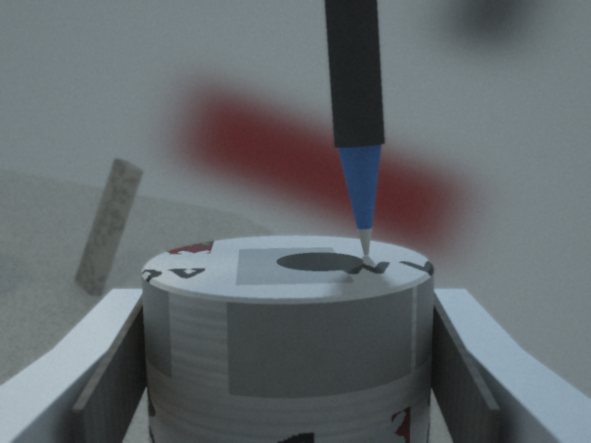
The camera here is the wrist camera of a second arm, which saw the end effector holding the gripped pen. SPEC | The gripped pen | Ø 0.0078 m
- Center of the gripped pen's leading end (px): (366, 254)
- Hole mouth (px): (319, 261)
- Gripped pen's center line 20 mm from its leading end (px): (358, 128)
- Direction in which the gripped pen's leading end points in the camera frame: [0.08, 0.98, 0.17]
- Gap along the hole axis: 0 mm
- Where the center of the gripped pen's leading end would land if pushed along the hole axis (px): (366, 255)
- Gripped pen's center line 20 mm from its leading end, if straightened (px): (367, 127)
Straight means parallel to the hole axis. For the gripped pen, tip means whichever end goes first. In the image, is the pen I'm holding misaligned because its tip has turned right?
Yes
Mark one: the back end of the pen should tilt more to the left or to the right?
right
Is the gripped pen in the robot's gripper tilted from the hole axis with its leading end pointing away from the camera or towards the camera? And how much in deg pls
1° away
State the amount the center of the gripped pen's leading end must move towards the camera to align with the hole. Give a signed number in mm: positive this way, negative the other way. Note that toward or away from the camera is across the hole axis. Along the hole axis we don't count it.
+4
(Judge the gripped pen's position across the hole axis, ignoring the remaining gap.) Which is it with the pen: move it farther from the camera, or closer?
Move it closer to the camera, 4 mm.
